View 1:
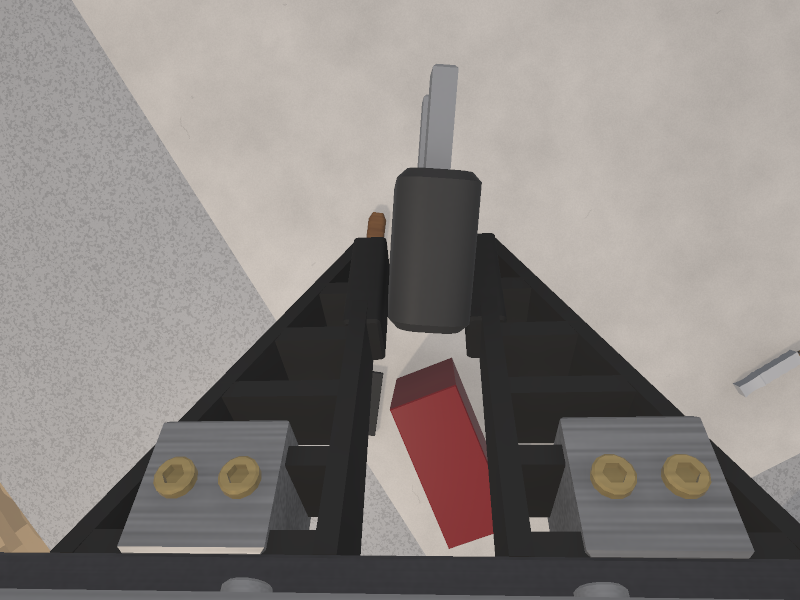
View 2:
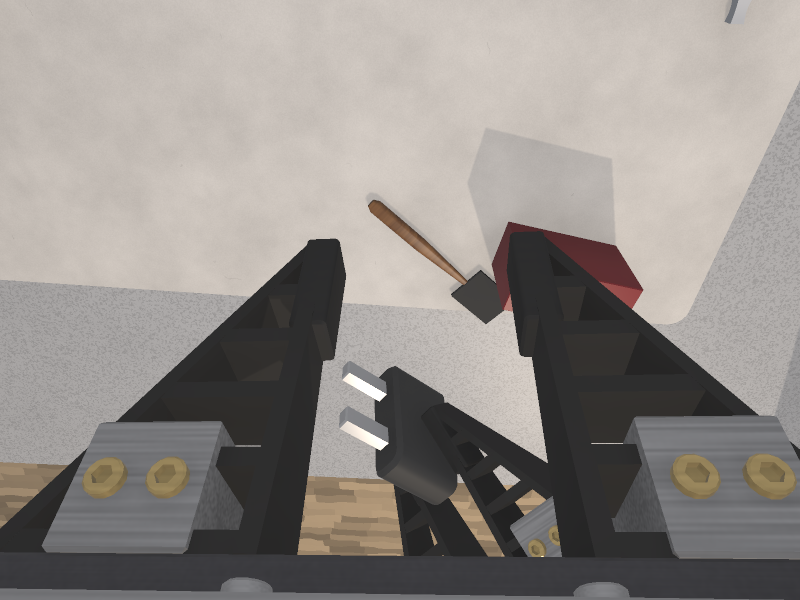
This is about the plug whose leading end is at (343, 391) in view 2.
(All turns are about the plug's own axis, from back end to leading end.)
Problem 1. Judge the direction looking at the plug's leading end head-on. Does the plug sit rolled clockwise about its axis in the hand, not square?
No
